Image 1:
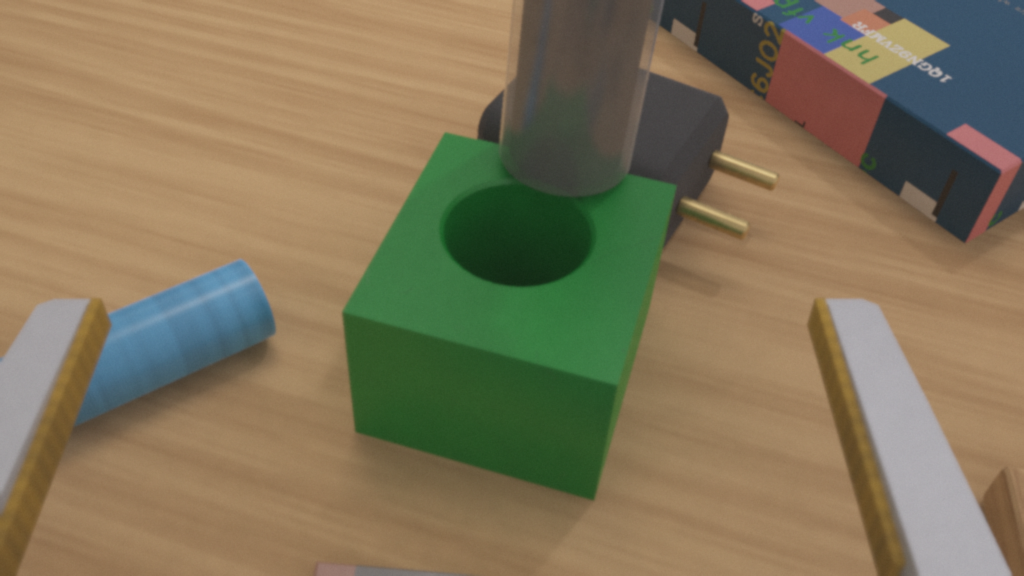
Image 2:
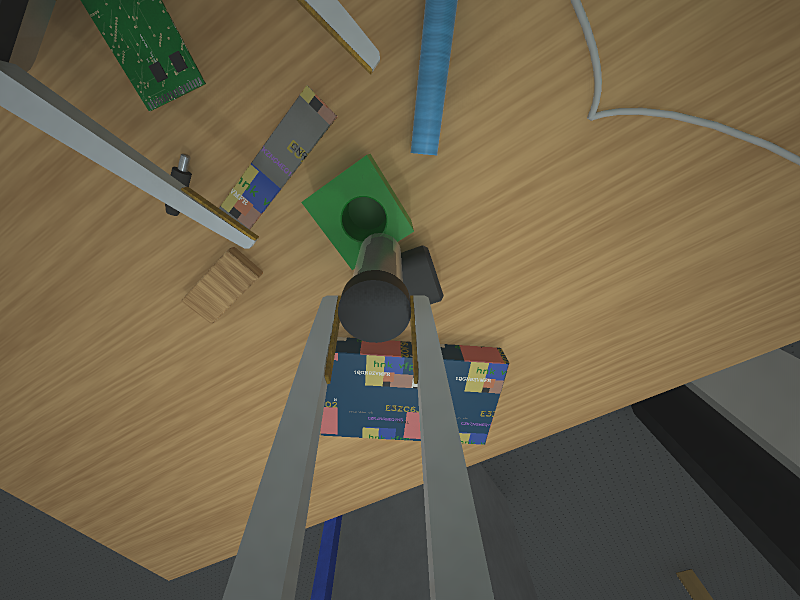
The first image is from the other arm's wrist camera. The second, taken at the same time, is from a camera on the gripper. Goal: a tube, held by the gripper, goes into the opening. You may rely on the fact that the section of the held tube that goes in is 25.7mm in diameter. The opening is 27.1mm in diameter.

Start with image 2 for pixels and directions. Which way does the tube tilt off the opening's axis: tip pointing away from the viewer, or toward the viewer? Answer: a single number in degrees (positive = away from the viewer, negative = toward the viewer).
-2

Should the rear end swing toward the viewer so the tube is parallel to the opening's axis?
Yes

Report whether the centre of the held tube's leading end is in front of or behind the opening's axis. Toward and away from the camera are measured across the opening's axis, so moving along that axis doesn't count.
Behind

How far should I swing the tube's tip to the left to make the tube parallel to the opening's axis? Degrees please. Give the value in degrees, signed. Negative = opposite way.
-1

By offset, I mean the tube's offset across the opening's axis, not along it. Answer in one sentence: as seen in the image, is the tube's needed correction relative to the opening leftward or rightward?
Its needed correction is leftward.

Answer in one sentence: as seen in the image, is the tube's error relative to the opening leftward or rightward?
Its error is rightward.
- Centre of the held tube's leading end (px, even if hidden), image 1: [564, 157]
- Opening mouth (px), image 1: [518, 229]
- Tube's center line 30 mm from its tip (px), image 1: [584, 21]
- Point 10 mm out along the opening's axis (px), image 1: [521, 188]
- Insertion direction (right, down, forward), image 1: [-0.05, 0.68, 0.73]
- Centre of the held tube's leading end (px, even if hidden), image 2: [380, 252]
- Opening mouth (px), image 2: [364, 220]
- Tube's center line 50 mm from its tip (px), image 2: [377, 288]
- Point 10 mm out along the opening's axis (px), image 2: [362, 224]
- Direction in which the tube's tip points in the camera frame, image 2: [0.00, -0.46, 0.89]
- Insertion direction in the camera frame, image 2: [0.00, -0.43, 0.90]
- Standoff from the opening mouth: 0.6 mm
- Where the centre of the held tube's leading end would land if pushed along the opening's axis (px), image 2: [380, 252]
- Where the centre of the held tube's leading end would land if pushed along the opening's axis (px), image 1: [564, 160]

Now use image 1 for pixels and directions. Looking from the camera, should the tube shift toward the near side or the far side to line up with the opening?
Near side

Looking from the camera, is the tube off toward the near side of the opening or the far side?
Far side
